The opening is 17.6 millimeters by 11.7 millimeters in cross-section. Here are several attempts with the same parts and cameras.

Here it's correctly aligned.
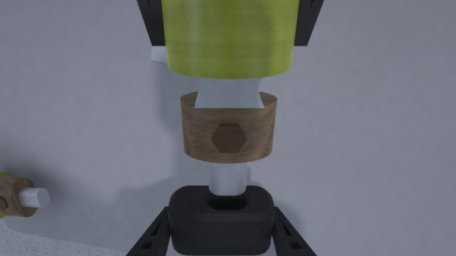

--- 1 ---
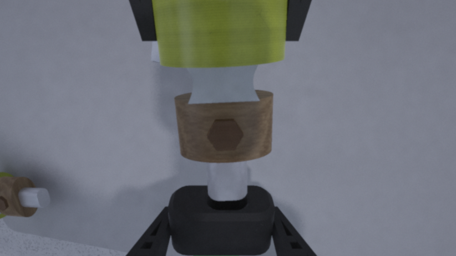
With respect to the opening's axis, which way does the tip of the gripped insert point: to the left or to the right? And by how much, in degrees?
Right, 3 deg
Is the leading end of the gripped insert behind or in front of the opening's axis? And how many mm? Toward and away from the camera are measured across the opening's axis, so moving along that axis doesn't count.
In front, 5.1 mm
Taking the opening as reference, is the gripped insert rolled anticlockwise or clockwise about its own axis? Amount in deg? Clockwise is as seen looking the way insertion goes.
0 deg
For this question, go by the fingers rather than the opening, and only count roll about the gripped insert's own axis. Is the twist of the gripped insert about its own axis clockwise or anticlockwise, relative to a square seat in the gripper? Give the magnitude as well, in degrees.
0 deg
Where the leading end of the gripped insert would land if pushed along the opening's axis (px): (227, 207)
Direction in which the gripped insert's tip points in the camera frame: [0.04, 0.93, 0.36]

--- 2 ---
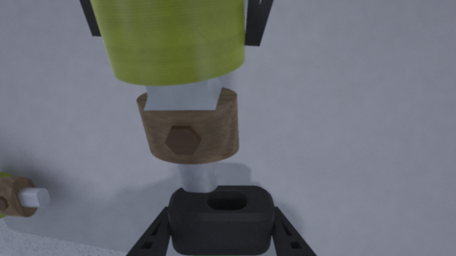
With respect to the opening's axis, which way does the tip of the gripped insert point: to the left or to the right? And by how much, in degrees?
Right, 4 deg
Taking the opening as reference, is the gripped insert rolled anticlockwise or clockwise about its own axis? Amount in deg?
Clockwise, 7 deg
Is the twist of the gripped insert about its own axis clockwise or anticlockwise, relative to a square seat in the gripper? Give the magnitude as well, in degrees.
Anticlockwise, 1 deg
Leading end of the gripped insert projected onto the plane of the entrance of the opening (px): (200, 199)
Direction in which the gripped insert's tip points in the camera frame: [0.07, 0.84, 0.53]

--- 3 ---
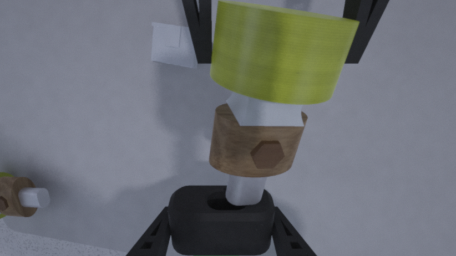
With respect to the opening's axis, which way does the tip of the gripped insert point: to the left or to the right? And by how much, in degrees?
Left, 8 deg
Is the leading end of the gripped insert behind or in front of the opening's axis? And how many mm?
In front, 0.1 mm
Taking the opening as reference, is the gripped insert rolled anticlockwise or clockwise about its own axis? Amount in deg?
Anticlockwise, 13 deg
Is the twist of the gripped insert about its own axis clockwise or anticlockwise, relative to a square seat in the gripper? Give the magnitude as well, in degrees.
Anticlockwise, 13 deg
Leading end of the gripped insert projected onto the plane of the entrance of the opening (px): (243, 199)
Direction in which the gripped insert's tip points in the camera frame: [-0.13, 0.87, 0.48]

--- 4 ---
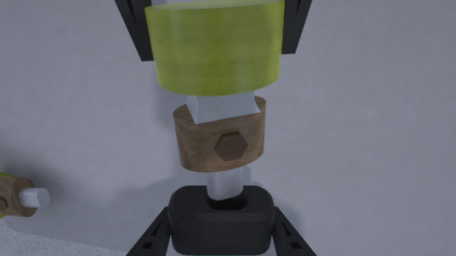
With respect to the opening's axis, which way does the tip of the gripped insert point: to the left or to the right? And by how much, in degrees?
Right, 3 deg
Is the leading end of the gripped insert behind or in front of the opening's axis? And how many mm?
Behind, 1.9 mm
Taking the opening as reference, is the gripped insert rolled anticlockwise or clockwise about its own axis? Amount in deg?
Anticlockwise, 17 deg
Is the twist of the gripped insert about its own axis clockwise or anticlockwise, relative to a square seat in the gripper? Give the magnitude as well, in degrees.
Anticlockwise, 17 deg
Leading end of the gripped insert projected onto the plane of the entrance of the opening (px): (225, 195)
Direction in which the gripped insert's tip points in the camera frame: [0.05, 0.87, 0.50]

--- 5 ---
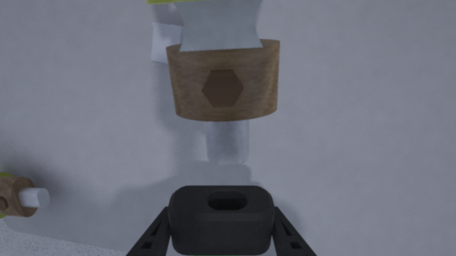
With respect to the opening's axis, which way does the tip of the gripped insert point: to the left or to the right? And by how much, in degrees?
Right, 3 deg
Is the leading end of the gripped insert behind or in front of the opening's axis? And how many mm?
In front, 5.2 mm
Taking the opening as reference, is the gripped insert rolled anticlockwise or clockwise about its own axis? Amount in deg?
Clockwise, 3 deg
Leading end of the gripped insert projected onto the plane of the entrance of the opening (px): (227, 207)
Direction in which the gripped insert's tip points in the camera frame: [0.06, 0.89, 0.45]

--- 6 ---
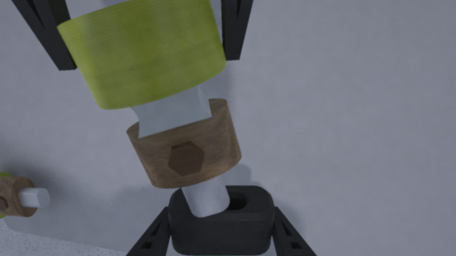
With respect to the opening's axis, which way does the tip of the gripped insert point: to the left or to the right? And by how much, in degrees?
Right, 15 deg
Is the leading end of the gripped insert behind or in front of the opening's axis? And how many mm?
In front, 8.8 mm
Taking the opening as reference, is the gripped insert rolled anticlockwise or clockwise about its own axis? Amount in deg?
Anticlockwise, 6 deg
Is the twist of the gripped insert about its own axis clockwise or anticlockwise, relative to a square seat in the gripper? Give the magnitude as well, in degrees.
0 deg
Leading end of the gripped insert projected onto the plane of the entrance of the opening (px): (211, 214)
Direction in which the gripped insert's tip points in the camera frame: [0.26, 0.86, 0.43]

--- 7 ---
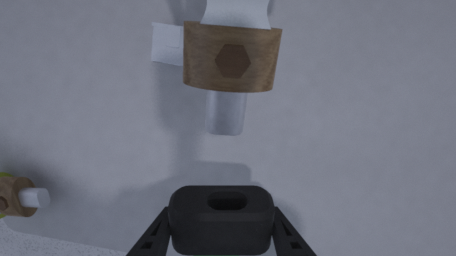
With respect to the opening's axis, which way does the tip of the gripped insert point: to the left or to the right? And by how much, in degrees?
Left, 4 deg
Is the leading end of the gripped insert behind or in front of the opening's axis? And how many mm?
Behind, 8.3 mm
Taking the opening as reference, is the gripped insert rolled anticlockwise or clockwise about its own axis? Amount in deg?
Anticlockwise, 2 deg
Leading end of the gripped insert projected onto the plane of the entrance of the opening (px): (223, 186)
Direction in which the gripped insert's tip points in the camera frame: [-0.08, 0.90, 0.43]
